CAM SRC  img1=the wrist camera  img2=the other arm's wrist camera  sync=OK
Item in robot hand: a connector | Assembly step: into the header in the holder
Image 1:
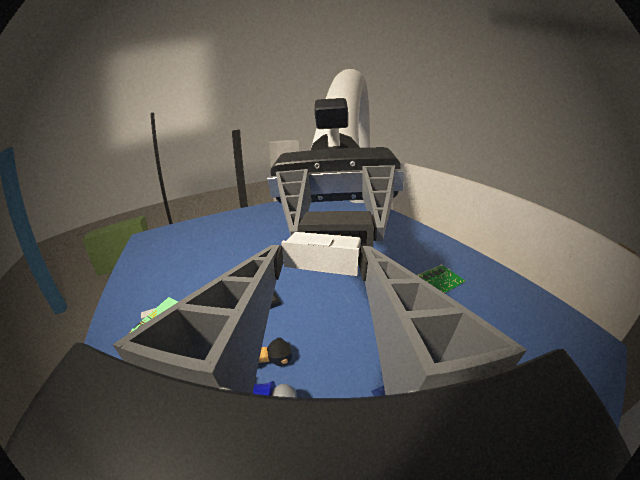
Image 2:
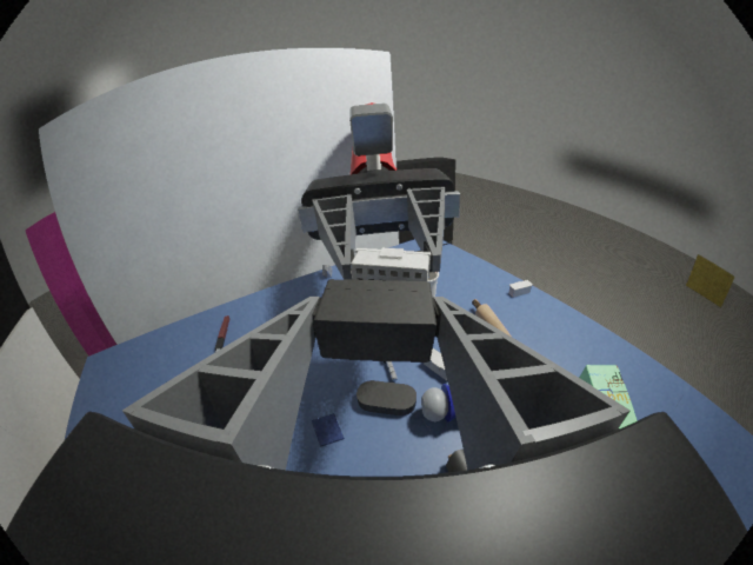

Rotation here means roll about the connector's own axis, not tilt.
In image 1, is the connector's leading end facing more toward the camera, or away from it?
Away

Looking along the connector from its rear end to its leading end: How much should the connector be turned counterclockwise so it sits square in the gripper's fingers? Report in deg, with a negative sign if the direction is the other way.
-2
